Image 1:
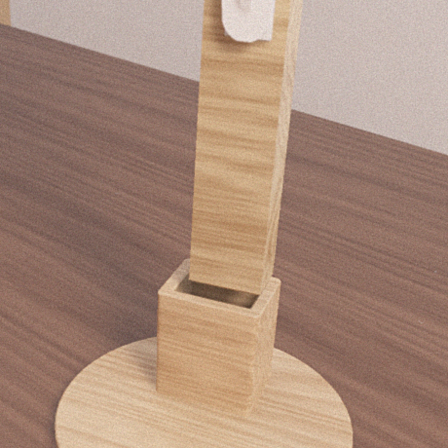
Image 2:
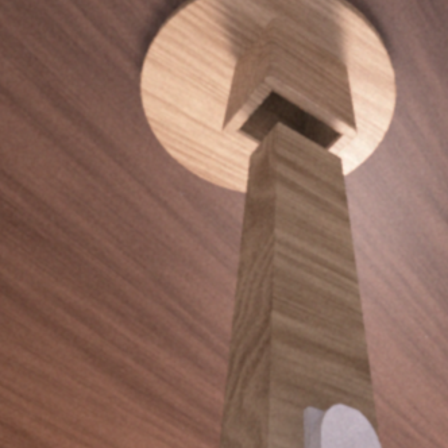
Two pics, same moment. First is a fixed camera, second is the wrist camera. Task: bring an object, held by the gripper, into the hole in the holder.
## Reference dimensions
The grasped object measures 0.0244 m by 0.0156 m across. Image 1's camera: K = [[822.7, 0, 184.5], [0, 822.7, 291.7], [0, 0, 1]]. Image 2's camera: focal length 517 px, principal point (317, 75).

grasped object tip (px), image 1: (231, 278)
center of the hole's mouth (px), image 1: (220, 285)
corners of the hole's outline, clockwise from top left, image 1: (193, 265), (266, 281), (249, 307), (173, 289)
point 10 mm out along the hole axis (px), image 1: (222, 260)
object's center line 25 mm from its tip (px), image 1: (236, 210)
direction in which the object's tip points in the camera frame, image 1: [-0.04, 0.86, 0.50]
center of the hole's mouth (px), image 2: (289, 132)
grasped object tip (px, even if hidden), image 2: (295, 154)
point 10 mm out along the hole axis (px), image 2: (289, 153)
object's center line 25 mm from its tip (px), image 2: (296, 212)
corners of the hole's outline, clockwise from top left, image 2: (272, 91), (340, 135), (305, 169), (238, 130)
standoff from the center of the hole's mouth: 5.2 mm
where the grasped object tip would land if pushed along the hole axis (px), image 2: (296, 144)
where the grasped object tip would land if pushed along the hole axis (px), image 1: (230, 292)

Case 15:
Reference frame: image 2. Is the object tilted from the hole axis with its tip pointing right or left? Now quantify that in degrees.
0.8 degrees left

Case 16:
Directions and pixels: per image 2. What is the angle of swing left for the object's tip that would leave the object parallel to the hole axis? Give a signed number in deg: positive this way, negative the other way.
-0.8

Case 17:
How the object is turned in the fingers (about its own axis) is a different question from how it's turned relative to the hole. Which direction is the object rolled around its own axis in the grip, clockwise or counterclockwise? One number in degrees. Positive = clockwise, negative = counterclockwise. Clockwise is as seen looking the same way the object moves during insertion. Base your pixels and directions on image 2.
0.0

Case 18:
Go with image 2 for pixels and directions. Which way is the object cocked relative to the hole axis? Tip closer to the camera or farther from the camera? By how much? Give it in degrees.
1.2 degrees farther

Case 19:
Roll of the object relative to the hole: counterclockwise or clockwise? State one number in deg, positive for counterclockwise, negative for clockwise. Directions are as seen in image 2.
1.6

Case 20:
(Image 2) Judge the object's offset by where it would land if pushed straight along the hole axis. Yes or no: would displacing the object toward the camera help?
Yes

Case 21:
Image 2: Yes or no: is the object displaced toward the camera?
No

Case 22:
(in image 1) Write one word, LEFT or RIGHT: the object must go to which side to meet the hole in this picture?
LEFT
